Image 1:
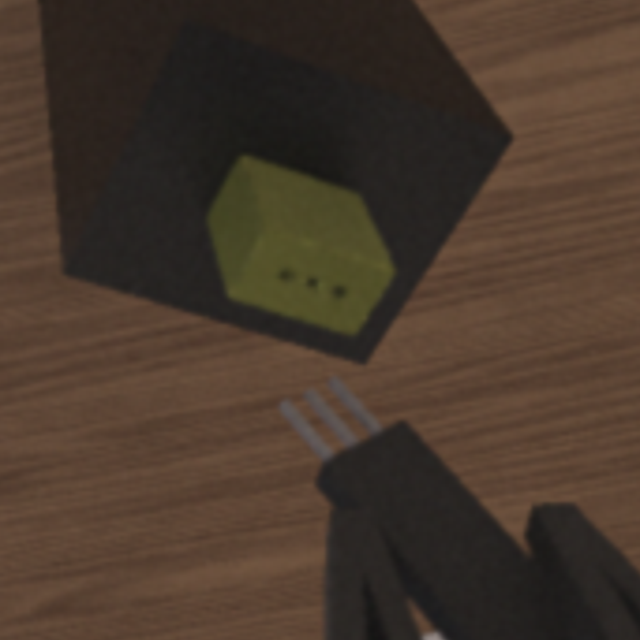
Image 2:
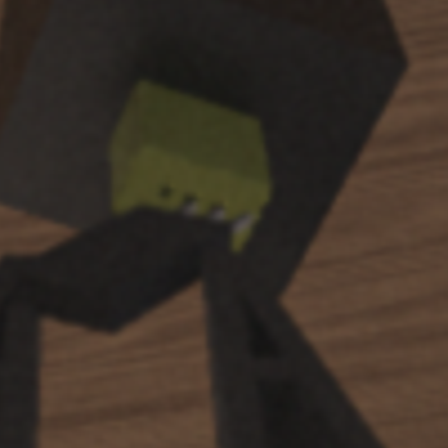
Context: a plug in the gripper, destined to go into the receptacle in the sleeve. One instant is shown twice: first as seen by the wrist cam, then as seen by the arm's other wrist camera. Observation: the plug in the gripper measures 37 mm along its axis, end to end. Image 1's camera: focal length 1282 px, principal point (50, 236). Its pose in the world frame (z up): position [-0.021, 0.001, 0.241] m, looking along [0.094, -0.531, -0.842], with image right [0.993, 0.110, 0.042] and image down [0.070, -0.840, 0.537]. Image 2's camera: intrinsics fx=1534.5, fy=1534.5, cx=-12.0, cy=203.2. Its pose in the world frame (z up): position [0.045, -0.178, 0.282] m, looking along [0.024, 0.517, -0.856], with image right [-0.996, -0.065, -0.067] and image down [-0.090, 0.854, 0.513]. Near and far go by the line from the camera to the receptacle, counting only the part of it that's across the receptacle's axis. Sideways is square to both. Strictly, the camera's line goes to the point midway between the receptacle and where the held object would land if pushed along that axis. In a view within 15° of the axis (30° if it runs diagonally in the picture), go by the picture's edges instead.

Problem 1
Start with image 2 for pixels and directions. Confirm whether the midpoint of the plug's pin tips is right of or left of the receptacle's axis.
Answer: Right
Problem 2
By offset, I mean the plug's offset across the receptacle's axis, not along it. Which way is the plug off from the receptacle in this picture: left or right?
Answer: right
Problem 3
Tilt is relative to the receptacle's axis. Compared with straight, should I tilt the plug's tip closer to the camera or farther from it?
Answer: Closer to the camera.
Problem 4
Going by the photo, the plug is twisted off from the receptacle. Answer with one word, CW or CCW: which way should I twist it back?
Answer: CW
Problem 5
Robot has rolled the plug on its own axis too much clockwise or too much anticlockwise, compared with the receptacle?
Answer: anticlockwise
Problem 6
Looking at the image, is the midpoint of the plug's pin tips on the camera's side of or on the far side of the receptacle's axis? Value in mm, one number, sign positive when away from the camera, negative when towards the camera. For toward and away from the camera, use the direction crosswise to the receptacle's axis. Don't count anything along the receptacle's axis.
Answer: -5.6
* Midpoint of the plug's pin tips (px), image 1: (307, 392)
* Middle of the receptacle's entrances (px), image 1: (312, 284)
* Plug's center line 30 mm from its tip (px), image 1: (495, 607)
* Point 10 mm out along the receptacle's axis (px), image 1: (331, 335)
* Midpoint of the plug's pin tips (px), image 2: (219, 212)
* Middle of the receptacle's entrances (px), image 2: (190, 200)
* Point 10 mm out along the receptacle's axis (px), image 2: (194, 243)
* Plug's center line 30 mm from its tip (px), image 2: (93, 282)
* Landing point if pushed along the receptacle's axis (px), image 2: (213, 158)
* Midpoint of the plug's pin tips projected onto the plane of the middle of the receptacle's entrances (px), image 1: (285, 325)
